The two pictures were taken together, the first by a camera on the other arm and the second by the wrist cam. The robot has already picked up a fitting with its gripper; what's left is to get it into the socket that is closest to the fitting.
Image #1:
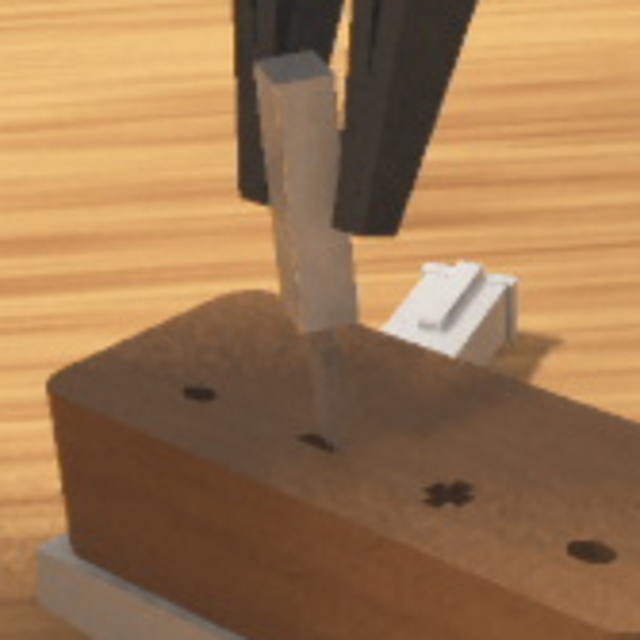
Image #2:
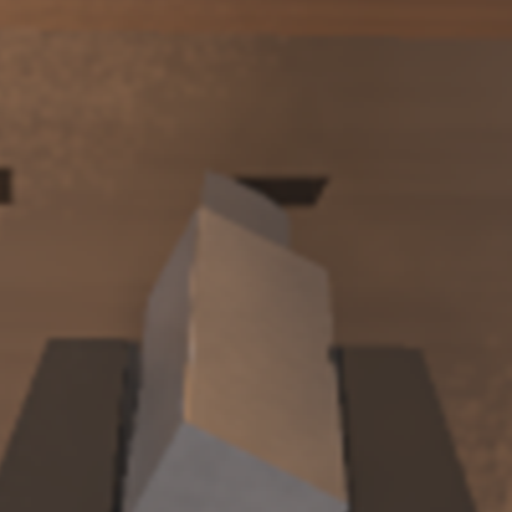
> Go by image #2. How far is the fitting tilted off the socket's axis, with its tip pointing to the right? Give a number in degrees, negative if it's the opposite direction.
+0.2
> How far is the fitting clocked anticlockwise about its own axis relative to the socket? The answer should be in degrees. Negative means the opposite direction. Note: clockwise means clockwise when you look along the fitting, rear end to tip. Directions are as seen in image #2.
-26.6
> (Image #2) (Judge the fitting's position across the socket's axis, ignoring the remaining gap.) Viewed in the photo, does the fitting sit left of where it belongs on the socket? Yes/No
Yes
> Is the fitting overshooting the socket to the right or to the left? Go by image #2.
left
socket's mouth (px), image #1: (318, 441)
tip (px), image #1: (334, 447)
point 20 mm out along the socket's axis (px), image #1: (298, 258)
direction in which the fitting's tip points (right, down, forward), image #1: [0.11, 0.91, 0.41]
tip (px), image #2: (239, 191)
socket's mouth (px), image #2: (281, 191)
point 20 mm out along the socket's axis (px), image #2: (286, 327)
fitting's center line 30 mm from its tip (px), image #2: (235, 414)
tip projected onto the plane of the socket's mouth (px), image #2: (239, 190)
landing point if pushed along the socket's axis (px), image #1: (334, 448)
